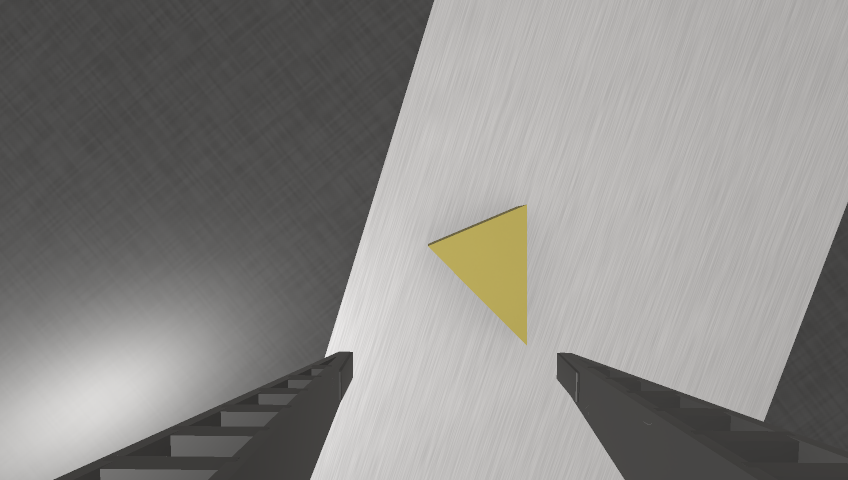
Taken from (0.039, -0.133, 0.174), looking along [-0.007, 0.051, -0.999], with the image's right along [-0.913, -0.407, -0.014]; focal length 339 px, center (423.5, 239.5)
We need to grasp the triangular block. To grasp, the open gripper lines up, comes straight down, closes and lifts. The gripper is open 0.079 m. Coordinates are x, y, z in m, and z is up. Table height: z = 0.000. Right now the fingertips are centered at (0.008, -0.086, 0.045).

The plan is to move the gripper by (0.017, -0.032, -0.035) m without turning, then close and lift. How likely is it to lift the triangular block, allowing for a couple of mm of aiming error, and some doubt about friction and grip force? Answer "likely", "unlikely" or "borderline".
borderline
